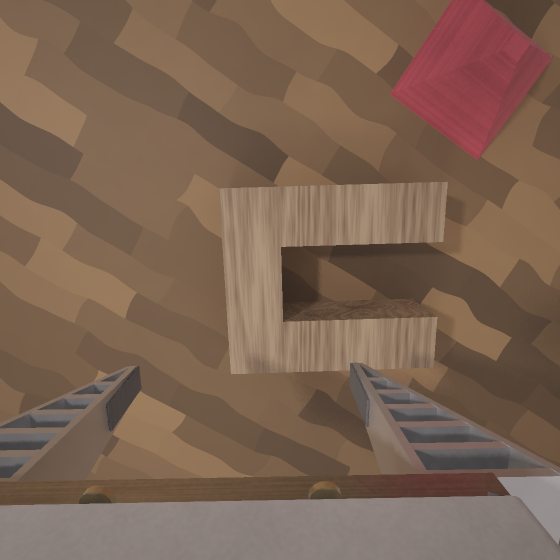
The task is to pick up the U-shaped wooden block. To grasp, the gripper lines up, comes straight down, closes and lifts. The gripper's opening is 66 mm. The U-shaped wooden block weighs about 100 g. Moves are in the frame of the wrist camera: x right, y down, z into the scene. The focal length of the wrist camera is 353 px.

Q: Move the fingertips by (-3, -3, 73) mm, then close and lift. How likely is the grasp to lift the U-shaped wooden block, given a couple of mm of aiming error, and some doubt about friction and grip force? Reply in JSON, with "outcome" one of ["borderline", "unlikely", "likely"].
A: {"outcome": "unlikely"}

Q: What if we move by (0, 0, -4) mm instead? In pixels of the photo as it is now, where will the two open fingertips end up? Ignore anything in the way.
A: (134, 381) and (352, 378)

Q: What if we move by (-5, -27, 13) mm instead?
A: (141, 291) and (328, 288)
